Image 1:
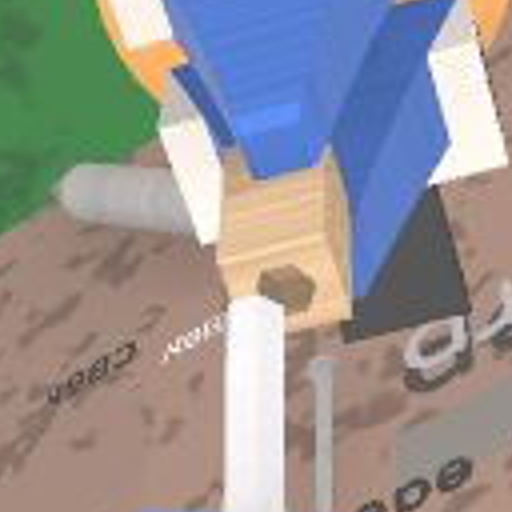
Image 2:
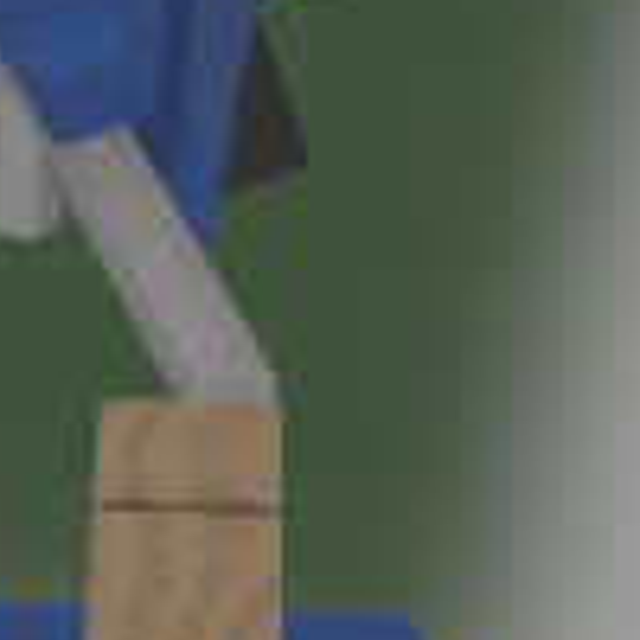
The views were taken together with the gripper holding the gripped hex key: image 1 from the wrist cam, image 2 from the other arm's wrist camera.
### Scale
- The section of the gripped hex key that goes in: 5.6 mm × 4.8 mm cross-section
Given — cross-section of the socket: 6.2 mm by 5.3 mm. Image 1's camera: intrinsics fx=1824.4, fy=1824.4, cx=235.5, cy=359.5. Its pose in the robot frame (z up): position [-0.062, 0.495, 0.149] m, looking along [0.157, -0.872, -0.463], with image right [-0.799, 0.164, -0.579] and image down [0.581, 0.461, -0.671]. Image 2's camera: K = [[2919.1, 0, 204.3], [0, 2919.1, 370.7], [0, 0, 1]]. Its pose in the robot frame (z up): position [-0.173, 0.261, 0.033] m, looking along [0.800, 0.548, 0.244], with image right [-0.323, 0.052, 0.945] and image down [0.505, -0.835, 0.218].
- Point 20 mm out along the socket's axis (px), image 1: (282, 414)

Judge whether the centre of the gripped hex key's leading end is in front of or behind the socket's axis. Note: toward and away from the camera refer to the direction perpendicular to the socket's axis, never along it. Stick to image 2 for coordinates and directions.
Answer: Behind
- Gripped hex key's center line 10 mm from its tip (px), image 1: (254, 402)
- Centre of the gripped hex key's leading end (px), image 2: (236, 406)
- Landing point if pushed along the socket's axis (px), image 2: (235, 490)
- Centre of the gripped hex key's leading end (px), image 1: (254, 310)
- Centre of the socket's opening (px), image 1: (284, 291)
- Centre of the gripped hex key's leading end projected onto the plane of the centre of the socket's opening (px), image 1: (256, 273)
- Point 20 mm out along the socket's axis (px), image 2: (195, 222)
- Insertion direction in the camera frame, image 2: [-0.02, 0.70, -0.72]

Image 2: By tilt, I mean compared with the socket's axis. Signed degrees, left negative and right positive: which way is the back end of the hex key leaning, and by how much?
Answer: -21°

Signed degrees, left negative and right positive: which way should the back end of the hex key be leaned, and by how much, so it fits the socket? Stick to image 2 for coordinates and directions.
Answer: +21°

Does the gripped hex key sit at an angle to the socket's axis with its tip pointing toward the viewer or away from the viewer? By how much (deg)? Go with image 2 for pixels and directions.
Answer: 5 degrees toward
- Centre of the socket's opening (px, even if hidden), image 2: (188, 464)

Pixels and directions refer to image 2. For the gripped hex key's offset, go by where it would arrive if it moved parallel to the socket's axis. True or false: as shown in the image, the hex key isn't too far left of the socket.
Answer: True

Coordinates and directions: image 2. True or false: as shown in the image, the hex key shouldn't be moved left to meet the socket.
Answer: False

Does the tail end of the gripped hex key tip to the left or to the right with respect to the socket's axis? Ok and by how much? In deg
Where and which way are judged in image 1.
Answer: 2 degrees right

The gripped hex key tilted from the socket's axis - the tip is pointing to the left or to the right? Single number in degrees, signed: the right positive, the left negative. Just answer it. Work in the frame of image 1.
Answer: -2

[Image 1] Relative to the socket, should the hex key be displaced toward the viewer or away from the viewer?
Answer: Away from the viewer

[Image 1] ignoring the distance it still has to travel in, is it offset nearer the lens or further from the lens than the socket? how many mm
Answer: nearer the lens, 1.9 mm
